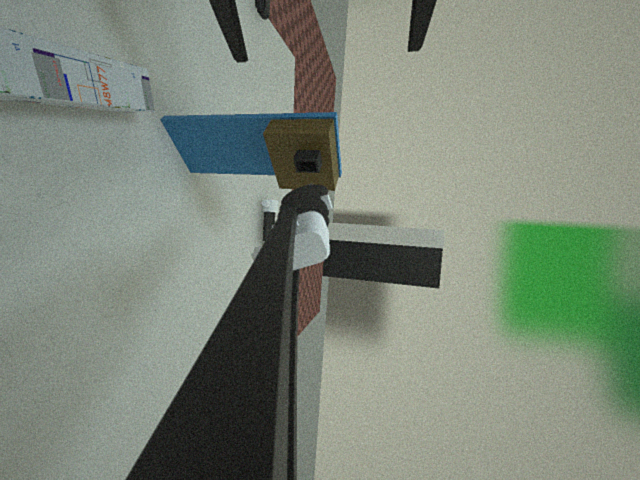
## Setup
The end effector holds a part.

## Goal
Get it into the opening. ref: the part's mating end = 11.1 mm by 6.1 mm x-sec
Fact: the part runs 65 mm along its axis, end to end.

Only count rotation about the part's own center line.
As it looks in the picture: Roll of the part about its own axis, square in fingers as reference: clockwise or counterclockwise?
Counterclockwise
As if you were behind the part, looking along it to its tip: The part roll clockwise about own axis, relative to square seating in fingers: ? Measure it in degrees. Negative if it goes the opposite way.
-19
